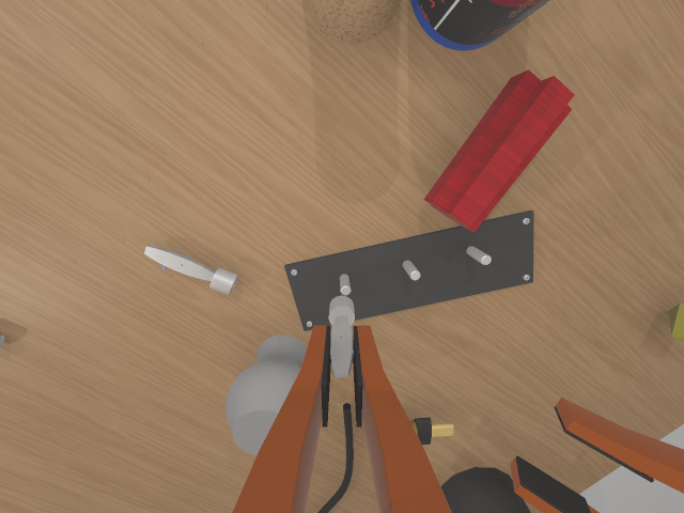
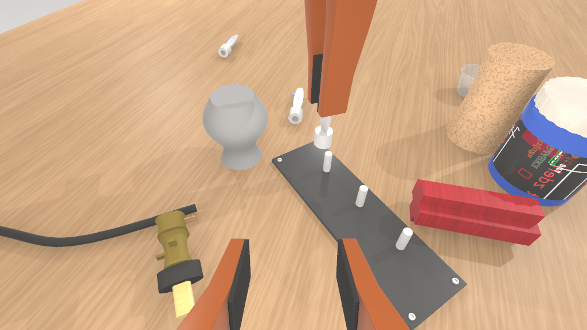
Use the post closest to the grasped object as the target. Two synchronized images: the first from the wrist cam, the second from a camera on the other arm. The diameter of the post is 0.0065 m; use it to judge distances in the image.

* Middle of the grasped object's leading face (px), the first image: (341, 306)
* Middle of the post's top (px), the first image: (345, 291)
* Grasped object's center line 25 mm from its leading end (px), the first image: (341, 329)
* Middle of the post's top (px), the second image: (328, 153)
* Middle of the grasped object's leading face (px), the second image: (322, 143)
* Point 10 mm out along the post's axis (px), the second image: (329, 144)
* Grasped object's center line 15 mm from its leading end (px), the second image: (324, 128)
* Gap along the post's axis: 10 mm
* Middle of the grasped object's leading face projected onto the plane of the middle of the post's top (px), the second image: (321, 152)
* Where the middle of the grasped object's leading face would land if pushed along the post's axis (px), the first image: (341, 298)
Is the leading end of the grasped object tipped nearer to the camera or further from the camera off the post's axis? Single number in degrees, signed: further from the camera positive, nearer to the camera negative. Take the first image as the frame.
1.1
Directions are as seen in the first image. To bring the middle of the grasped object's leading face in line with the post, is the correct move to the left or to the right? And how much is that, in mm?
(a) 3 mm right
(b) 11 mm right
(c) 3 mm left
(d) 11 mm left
a
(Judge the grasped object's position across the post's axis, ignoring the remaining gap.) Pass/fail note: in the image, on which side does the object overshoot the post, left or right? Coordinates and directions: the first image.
Left
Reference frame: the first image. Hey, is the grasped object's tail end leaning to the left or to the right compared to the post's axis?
Left
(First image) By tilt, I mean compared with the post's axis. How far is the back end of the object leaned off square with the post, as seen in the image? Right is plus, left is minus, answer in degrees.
-2.3°
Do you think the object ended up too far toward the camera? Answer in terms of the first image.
No
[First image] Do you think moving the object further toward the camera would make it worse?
No
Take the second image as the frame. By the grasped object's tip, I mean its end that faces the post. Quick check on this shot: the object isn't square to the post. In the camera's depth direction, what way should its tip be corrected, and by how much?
Away from the camera, 2.5°
